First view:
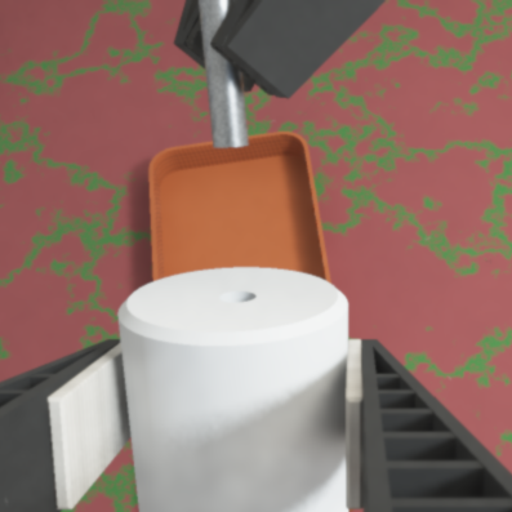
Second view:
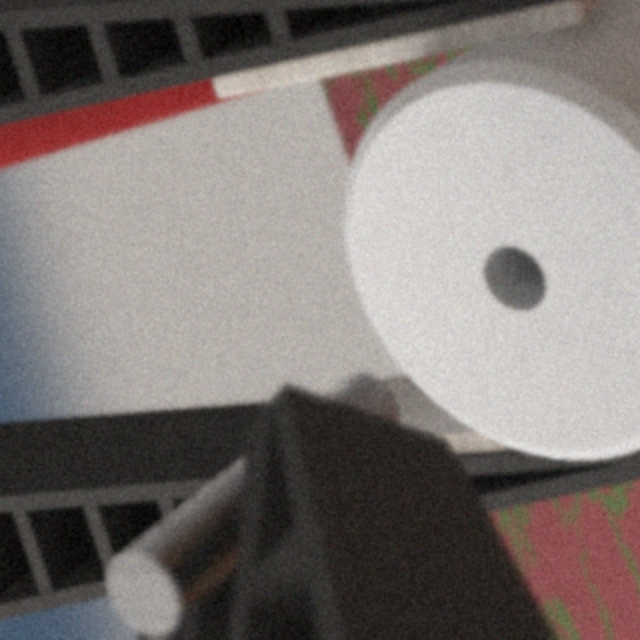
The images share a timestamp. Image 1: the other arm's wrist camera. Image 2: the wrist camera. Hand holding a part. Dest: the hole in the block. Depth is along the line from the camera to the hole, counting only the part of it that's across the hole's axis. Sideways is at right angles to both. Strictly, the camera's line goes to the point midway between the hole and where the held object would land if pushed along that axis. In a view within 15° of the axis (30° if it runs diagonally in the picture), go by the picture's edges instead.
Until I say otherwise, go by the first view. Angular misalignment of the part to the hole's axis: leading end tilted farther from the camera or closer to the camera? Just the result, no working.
closer
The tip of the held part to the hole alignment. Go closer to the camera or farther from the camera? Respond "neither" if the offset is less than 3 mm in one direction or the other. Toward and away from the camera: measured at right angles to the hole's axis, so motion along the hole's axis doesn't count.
neither
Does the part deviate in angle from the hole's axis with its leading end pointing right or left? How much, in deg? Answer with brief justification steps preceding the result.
Leading end at [230, 146]
20 mm back along its center line: [218, 8]
If it were straight, that would be at [223, 7]
The difference has a component of 5.6 px left
At about 6.83 px/mm, that's 5.6 / 6.83 = 0.8 mm
Its back end leans asin(0.8 / 20) = 2° that way, so its leading end points right
=> right, 2 degrees
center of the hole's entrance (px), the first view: [237, 296]
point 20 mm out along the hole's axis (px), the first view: [231, 176]
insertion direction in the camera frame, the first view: [0.00, 0.93, 0.36]
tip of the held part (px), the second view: [367, 406]
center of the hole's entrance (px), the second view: [514, 278]
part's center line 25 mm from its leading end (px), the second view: [176, 566]
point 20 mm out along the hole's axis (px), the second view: [398, 378]
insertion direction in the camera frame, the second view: [0.56, -0.28, 0.78]
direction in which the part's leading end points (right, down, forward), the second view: [0.52, -0.23, 0.82]
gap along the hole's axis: 24.7 mm
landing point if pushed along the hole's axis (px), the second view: [515, 280]
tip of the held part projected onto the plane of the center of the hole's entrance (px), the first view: [238, 296]
